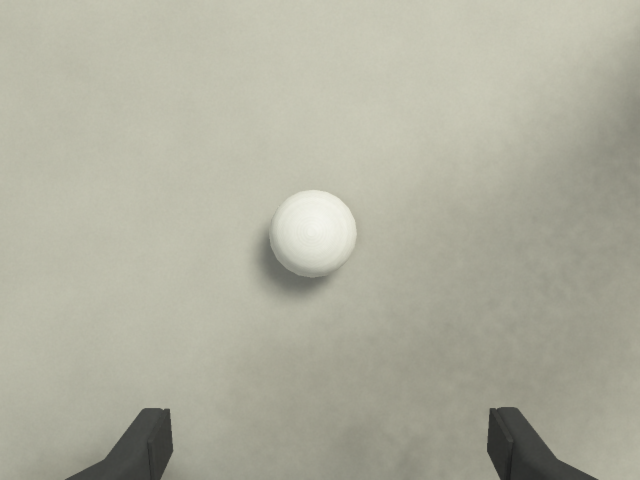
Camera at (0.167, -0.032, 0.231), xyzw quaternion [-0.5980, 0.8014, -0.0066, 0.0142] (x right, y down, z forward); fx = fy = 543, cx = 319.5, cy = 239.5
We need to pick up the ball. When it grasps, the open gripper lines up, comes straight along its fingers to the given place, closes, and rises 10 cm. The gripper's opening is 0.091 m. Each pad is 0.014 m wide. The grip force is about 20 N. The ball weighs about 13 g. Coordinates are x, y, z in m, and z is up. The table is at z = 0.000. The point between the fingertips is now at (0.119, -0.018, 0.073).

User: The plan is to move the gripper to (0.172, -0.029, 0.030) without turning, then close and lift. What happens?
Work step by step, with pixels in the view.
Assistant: Open fingertips: (193, 246) and (439, 245)
Their height above the table: 0.030 m
Way in: clear.
The fingers overlap it by 0.003 m from their tips.
They meet a corner or a slope.
That's too steep for friction to hold.
Answer: It slips out of the fingers as they lift.
